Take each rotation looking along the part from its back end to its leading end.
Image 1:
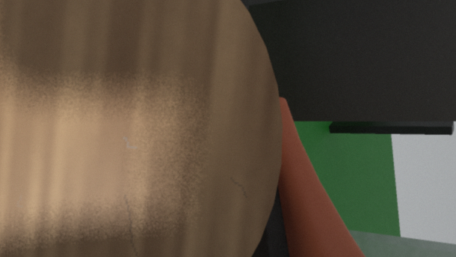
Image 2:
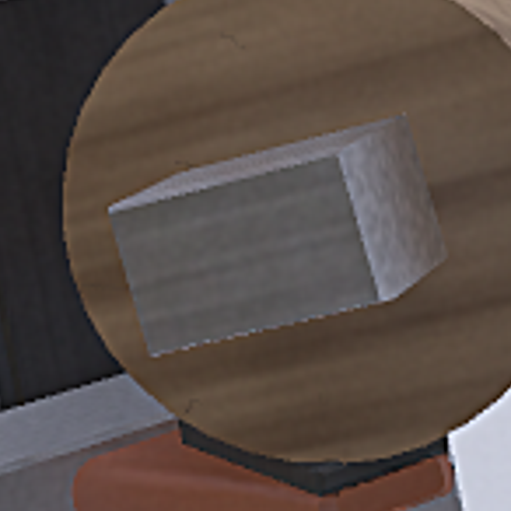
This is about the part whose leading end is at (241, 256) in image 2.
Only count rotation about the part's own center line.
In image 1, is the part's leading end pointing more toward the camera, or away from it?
away
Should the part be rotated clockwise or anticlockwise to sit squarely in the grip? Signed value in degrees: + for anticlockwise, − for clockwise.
6
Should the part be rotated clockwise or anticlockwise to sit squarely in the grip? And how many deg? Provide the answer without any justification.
6 degrees anticlockwise
